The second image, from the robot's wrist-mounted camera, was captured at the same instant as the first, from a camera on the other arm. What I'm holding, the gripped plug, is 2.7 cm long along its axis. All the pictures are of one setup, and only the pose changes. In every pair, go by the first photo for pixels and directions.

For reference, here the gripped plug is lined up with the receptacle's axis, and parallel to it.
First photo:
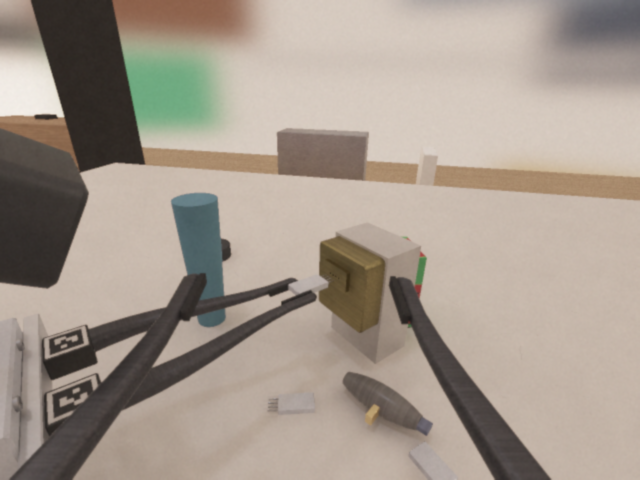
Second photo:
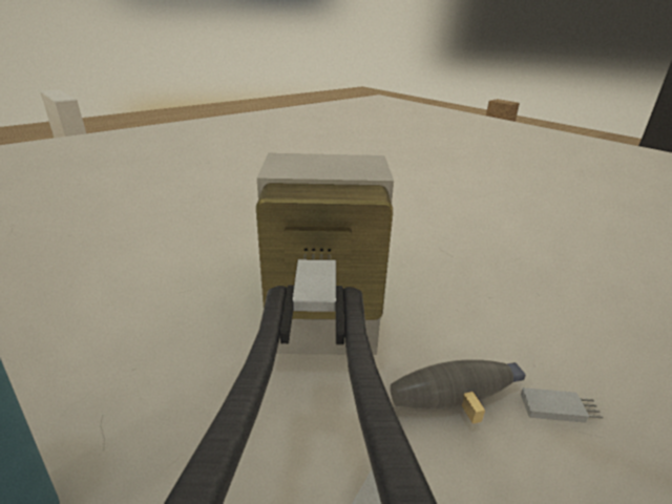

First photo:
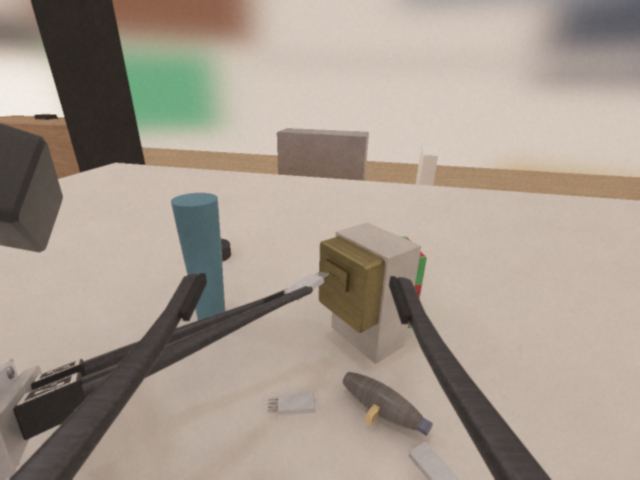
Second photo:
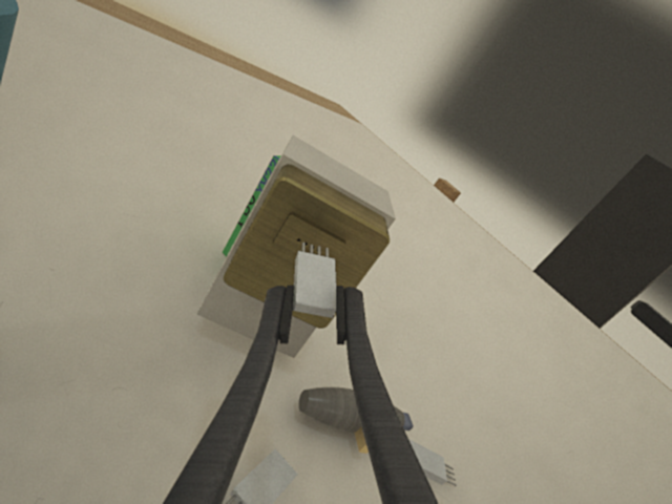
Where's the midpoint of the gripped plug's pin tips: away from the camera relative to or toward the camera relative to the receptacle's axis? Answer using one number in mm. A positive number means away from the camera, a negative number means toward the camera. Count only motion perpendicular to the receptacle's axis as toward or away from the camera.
-3.2
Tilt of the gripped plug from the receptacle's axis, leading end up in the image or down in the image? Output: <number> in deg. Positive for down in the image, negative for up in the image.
-12
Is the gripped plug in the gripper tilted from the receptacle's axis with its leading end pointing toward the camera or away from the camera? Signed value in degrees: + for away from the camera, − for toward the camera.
1
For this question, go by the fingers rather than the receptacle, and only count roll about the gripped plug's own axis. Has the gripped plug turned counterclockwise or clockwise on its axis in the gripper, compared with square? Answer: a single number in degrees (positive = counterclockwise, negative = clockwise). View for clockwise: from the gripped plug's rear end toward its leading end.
-17
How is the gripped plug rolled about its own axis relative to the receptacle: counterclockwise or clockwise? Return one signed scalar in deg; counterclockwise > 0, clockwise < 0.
13
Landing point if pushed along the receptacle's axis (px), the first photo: [334, 268]

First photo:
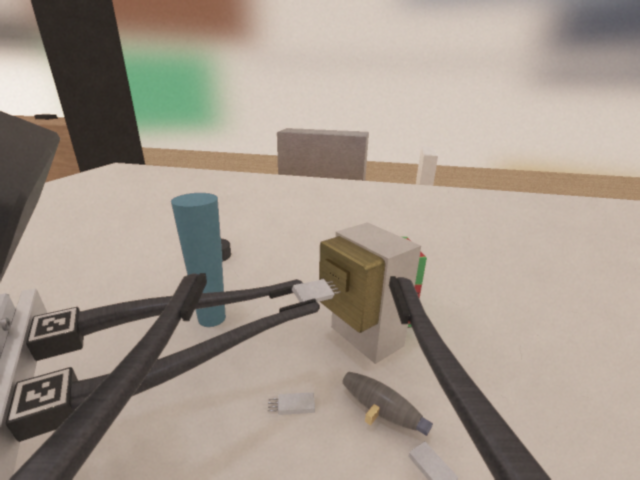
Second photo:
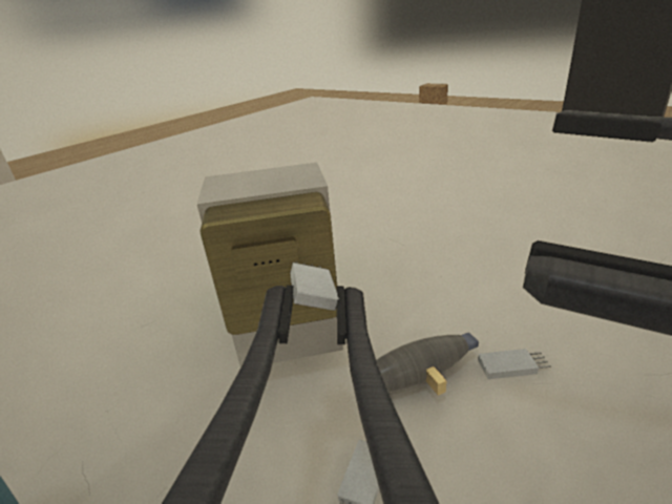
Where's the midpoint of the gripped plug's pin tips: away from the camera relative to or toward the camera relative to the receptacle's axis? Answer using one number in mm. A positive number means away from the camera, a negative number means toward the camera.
-12.0
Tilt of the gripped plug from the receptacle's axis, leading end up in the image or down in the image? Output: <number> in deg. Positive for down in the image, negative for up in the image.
7
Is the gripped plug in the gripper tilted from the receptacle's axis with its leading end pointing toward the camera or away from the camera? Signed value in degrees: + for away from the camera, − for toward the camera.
6
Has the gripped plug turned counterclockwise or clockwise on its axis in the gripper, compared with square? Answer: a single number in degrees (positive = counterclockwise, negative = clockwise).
-14
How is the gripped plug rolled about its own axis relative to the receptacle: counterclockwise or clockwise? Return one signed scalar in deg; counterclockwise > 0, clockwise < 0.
-21
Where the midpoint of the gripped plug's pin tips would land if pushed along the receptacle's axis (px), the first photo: [349, 281]
